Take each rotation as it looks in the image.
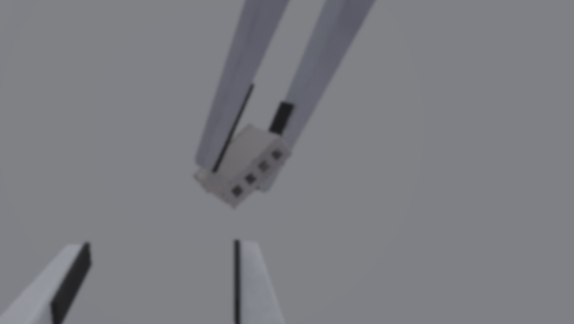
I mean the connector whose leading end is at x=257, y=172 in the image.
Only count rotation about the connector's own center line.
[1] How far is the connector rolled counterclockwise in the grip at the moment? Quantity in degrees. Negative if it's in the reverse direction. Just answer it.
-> -26

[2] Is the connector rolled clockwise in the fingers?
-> Yes
